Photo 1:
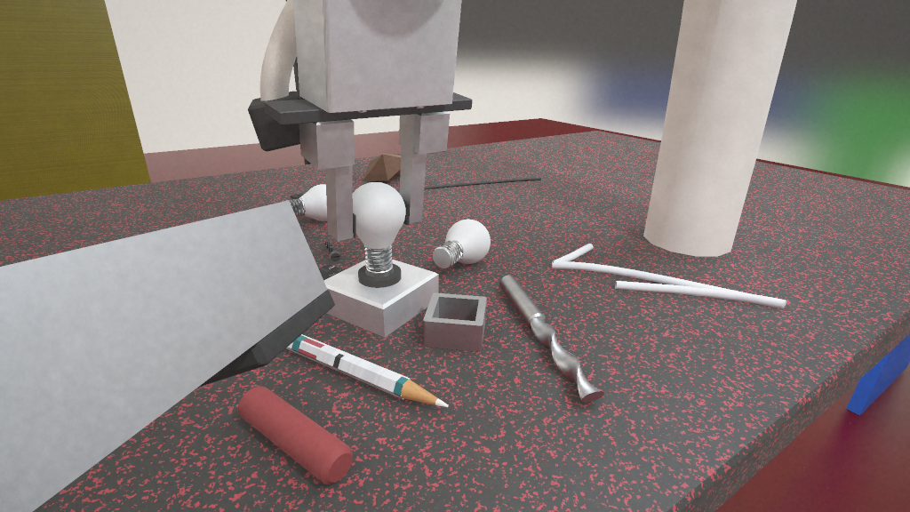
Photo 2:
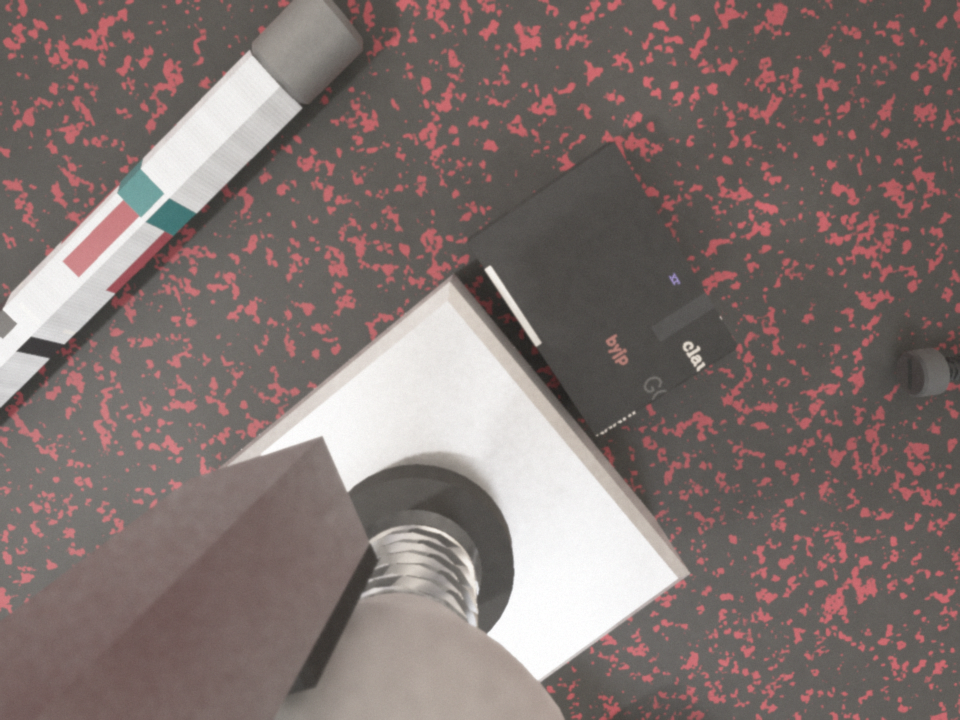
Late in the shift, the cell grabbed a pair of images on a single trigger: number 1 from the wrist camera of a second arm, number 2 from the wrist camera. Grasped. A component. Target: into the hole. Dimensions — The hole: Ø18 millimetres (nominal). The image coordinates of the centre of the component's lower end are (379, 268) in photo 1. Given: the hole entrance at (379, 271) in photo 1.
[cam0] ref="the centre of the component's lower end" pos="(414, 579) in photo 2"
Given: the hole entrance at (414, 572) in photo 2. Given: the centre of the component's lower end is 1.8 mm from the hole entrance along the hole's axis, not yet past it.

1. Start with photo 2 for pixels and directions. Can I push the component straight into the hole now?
Yes. It's lined up and straight, so guide it straight in.
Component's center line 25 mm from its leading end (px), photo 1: (377, 231)
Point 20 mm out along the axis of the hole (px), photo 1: (378, 241)
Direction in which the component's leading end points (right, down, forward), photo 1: [-0.02, 0.91, 0.42]
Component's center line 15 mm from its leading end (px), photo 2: (401, 654)
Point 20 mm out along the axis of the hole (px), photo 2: (397, 674)
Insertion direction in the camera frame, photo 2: [-0.01, -0.19, 0.98]
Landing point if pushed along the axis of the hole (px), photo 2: (415, 572)
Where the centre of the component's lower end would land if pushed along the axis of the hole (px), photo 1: (379, 270)
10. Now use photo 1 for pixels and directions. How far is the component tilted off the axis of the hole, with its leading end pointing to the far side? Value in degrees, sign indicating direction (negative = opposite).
0
